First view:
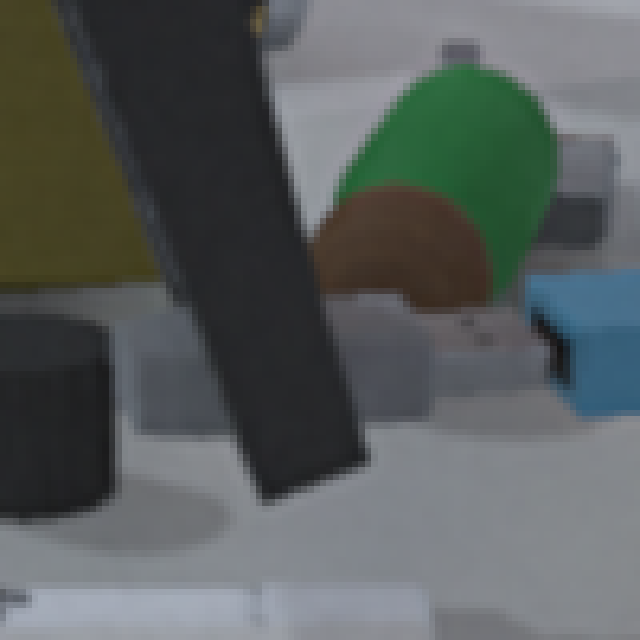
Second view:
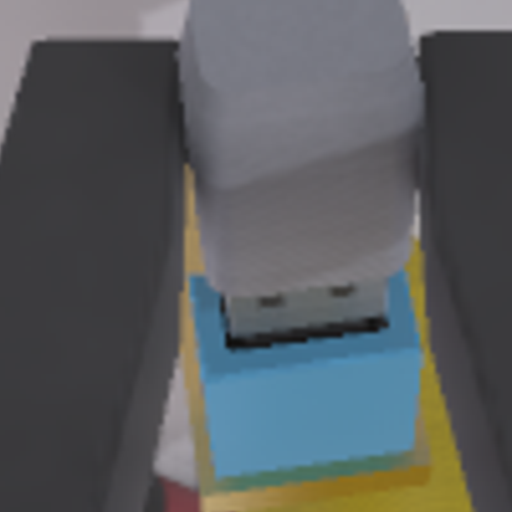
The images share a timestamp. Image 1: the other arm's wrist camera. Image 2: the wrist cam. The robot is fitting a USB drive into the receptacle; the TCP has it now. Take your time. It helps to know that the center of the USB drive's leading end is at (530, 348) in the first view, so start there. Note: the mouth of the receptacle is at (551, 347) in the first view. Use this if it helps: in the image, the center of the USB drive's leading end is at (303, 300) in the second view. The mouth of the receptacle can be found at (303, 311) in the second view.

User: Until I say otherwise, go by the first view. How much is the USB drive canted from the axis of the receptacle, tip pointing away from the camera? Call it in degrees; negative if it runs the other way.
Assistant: 0.1

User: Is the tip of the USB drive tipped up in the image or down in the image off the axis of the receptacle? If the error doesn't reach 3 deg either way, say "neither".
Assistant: neither

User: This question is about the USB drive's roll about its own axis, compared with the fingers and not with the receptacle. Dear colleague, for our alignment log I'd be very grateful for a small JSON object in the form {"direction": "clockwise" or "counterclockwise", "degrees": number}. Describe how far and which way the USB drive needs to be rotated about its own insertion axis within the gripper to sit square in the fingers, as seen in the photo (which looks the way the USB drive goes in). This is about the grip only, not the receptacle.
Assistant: {"direction": "clockwise", "degrees": 8.3}
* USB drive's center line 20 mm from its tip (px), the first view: (334, 362)
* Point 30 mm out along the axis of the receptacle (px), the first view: (255, 368)
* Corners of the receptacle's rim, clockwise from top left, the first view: (531, 303), (573, 343), (571, 392), (529, 350)
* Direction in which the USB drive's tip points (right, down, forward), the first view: [0.95, -0.10, 0.28]
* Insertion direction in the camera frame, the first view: [0.95, -0.10, 0.28]
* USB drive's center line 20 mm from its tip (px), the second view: (301, 179)
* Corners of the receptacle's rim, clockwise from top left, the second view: (218, 293), (378, 270), (389, 329), (227, 353)
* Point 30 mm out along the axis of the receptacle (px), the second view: (300, 123)
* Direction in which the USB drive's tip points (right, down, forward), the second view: [0.08, 0.49, 0.87]
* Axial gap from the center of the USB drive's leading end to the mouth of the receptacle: 2.1 mm
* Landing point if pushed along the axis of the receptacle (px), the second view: (303, 311)
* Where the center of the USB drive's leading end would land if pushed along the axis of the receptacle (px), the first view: (550, 346)
